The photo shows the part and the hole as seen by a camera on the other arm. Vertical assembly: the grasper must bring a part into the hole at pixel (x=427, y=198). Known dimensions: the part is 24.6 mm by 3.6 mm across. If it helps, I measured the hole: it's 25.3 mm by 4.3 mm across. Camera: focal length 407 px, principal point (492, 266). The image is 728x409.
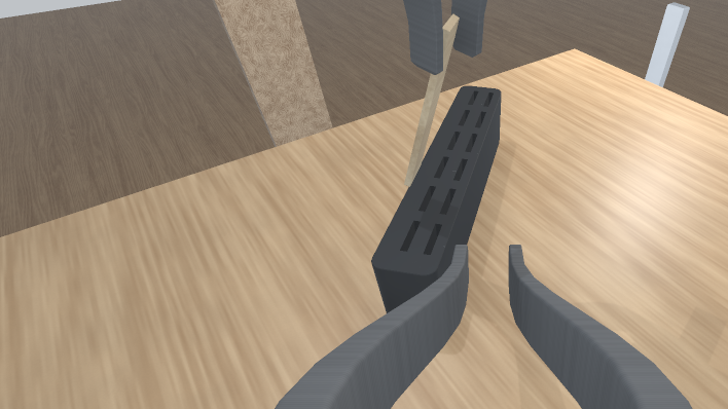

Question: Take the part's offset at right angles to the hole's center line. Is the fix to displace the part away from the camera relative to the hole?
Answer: Yes
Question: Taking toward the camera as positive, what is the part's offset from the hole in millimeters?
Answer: 4 mm
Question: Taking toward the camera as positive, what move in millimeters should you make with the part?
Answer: -4 mm
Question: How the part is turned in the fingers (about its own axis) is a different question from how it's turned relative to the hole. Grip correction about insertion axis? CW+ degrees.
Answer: +28°
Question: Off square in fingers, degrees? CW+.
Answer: -28°
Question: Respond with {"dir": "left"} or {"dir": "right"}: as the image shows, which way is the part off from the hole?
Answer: {"dir": "left"}
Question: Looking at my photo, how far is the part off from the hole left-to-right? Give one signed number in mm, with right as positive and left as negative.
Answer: -7 mm
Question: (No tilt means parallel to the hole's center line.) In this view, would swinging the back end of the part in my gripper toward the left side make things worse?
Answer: No
